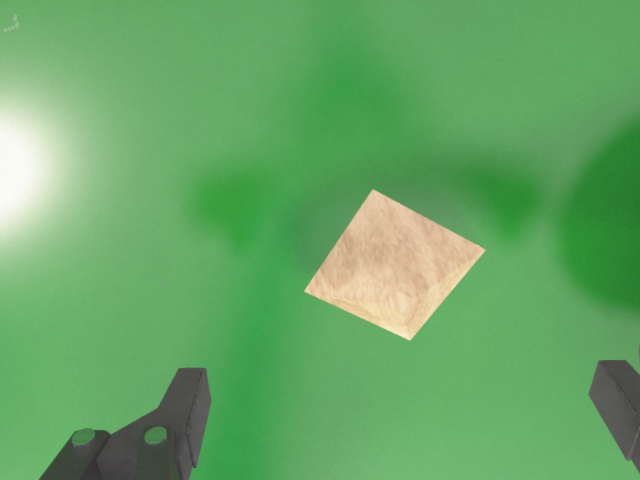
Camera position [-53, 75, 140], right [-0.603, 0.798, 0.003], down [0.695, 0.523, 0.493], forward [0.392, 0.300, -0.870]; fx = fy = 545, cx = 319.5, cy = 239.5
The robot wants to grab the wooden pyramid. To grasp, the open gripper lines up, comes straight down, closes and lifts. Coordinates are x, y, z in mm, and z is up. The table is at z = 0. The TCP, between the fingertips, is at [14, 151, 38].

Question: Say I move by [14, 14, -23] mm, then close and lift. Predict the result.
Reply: The fingers miss it, and close on air.
